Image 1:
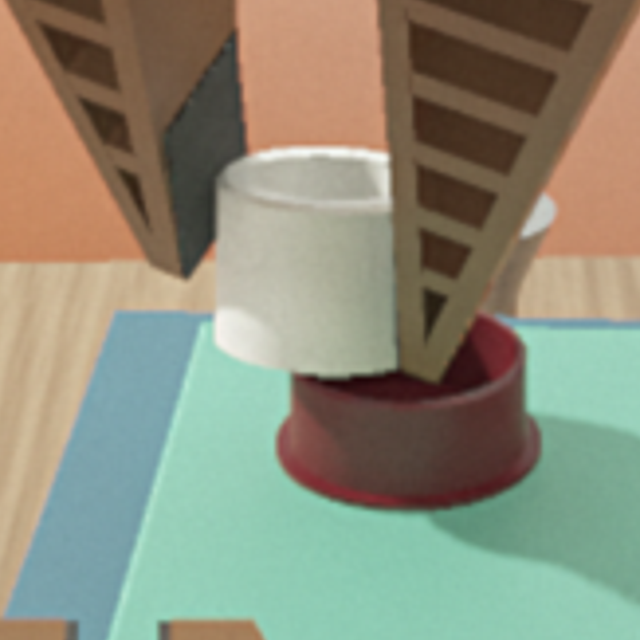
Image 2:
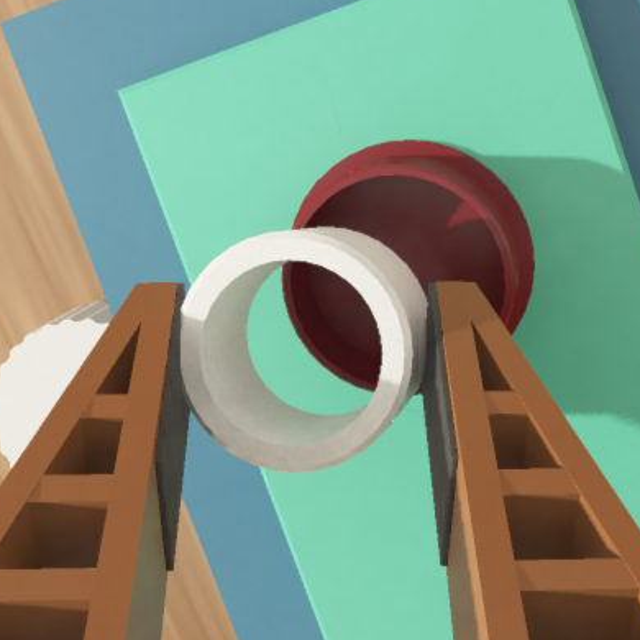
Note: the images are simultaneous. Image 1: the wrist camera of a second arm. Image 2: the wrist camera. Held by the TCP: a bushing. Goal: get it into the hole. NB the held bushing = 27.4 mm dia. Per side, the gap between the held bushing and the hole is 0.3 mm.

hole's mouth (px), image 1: (407, 350)
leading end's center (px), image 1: (324, 337)
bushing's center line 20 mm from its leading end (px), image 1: (330, 181)
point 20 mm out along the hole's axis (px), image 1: (406, 203)
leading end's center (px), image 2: (326, 333)
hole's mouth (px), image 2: (396, 283)
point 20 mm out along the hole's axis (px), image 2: (371, 318)
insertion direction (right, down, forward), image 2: [0.14, -0.18, 0.97]
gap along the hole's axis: 3.2 mm
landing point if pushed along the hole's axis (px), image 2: (331, 328)
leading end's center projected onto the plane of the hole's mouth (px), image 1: (324, 359)
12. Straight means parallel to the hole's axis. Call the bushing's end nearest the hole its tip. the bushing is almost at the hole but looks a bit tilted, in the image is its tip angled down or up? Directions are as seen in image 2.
its tip is angled down.
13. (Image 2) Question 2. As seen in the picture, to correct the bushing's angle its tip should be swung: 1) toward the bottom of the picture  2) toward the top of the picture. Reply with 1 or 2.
2
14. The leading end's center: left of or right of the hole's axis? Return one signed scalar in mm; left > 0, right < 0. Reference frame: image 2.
+8.6
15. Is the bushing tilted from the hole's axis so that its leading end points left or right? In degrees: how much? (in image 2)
0°
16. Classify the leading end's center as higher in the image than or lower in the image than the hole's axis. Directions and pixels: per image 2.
lower
